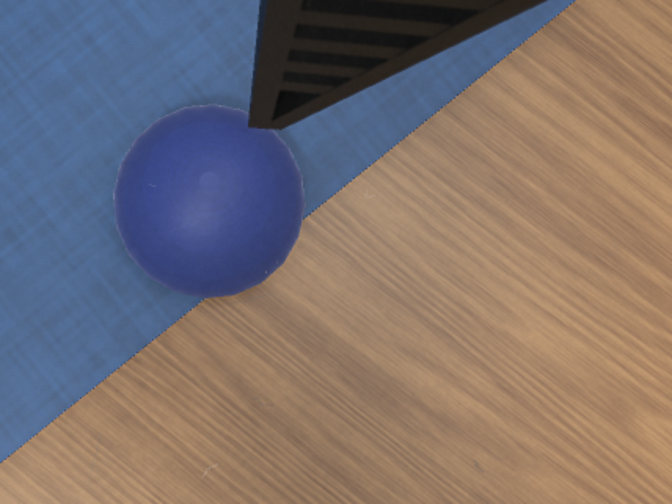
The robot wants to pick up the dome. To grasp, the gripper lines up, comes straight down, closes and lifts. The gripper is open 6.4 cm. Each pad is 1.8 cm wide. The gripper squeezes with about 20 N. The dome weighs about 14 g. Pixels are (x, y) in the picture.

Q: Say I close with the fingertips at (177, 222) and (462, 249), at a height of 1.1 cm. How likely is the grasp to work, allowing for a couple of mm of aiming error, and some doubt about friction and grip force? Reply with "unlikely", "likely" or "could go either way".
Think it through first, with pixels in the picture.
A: Way in: a finger hits the dome at (178, 181).
Answer: unlikely
